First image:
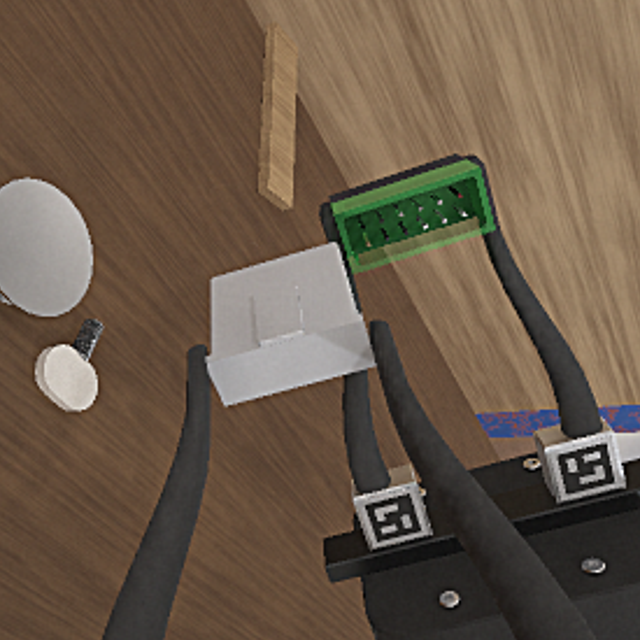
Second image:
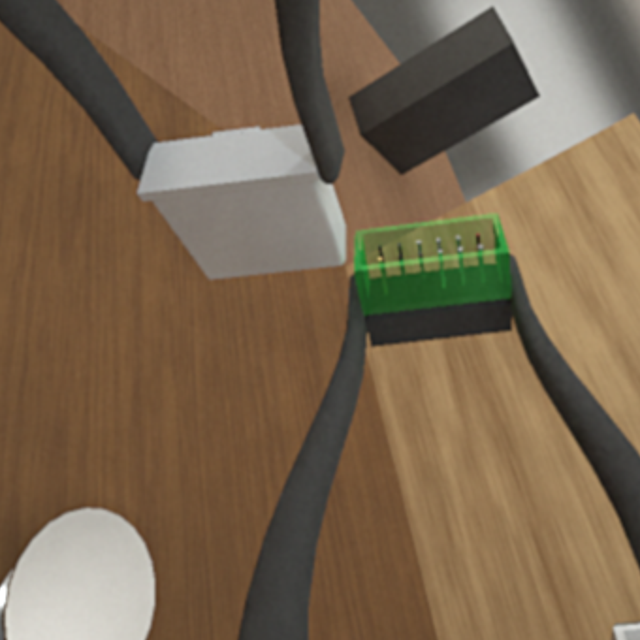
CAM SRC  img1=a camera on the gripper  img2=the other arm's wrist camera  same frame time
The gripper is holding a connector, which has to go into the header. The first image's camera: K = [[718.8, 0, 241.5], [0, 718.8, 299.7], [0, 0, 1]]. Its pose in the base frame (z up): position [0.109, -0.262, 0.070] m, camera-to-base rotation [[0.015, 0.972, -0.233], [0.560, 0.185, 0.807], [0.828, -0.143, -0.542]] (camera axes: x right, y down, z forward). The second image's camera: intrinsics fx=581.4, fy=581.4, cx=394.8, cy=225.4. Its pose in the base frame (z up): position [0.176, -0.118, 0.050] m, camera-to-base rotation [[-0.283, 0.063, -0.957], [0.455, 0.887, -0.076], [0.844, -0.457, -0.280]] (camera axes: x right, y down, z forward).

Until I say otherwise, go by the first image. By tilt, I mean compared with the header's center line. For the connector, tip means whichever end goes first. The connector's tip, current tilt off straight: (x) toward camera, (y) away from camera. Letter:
x
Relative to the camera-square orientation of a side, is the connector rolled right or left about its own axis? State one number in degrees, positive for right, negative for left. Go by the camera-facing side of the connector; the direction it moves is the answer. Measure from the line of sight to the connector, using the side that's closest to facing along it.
-10
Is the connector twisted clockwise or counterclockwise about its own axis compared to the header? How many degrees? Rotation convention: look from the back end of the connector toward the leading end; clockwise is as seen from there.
1 degree clockwise
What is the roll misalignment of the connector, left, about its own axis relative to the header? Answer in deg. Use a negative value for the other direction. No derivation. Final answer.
-1
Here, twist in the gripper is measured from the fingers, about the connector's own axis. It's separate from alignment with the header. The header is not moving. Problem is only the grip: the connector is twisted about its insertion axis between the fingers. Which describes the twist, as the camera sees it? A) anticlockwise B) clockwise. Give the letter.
A
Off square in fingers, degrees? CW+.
-10°
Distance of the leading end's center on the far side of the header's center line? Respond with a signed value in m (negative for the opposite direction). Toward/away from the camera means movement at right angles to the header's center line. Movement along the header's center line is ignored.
0.0022
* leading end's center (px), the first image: [279, 279]
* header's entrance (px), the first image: [414, 222]
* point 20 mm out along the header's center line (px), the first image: [432, 246]
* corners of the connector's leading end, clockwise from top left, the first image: [208, 278], [336, 240], [348, 281], [225, 316]
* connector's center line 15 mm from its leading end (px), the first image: [285, 322]
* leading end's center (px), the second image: [277, 250]
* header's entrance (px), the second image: [428, 240]
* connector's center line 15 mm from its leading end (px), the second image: [254, 205]
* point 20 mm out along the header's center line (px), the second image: [417, 156]
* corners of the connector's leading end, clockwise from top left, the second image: [214, 236], [345, 222], [345, 265], [207, 280]
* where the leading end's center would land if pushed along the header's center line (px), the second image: [282, 264]
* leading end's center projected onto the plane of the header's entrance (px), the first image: [279, 274]
